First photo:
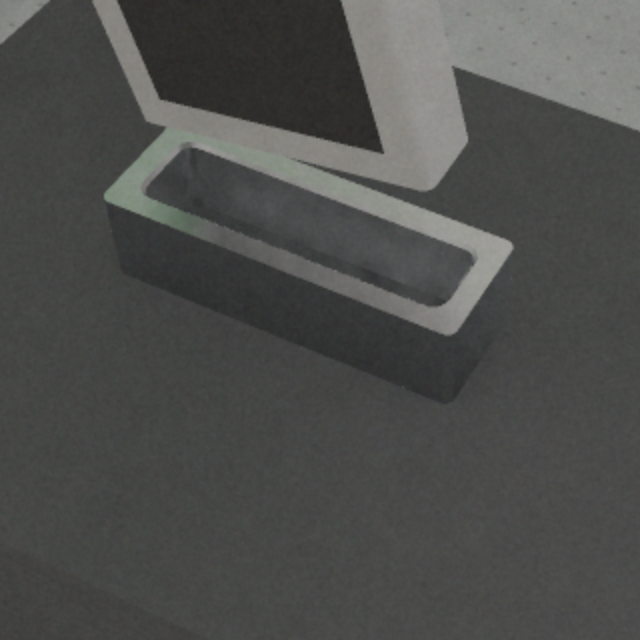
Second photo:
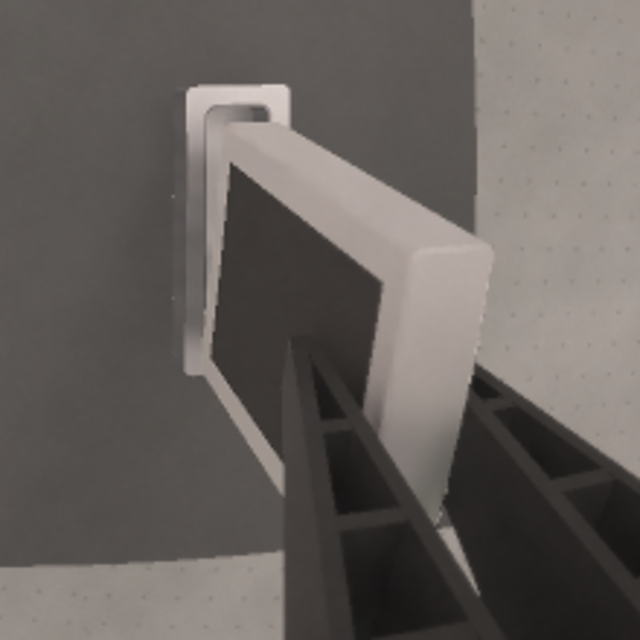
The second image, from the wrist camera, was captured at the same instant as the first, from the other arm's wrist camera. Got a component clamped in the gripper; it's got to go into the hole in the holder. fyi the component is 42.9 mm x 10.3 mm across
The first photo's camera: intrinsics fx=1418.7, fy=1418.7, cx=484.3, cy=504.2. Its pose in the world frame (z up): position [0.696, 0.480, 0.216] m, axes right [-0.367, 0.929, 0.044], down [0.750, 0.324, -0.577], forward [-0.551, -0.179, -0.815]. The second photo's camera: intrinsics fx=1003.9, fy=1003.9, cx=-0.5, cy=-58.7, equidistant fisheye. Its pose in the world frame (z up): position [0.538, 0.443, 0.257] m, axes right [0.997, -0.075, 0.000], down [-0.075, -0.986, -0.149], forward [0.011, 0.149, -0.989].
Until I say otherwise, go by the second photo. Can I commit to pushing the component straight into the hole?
No. Tilt the component's rear end 5° left and 11° toward the top of the picture, pivoting on its leading end. Twist it 2° counterclockwise, as seen from its rear end. Move the component 2.4 mm right and 1.4 mm toward the top of the picture. Then push it straight in.
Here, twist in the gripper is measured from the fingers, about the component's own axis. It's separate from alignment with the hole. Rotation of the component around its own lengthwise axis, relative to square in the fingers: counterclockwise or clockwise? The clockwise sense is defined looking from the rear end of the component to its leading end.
Clockwise
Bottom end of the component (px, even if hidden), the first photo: x=301, y=130
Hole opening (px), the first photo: x=307, y=220
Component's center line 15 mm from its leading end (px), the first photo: x=266, y=27
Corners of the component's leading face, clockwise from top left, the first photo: x=187, y=75, x=467, y=140, x=430, y=193, x=146, y=121
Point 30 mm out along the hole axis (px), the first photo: x=291, y=21
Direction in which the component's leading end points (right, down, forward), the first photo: [0.16, 0.57, 0.81]
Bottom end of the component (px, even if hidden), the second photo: x=241, y=251
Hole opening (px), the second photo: x=238, y=232
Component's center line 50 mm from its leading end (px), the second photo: x=374, y=387
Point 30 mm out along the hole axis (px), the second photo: x=286, y=259
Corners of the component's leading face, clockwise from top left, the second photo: x=225, y=124, x=281, y=124, x=254, y=366, x=201, y=369
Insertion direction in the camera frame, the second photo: [0.00, 0.15, 0.99]
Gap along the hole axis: 12.3 mm
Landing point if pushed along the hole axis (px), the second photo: x=225, y=240
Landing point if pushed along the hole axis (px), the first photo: x=307, y=205
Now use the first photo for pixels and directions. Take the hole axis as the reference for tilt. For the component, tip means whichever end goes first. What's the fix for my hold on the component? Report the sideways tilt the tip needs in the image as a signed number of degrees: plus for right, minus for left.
-12°
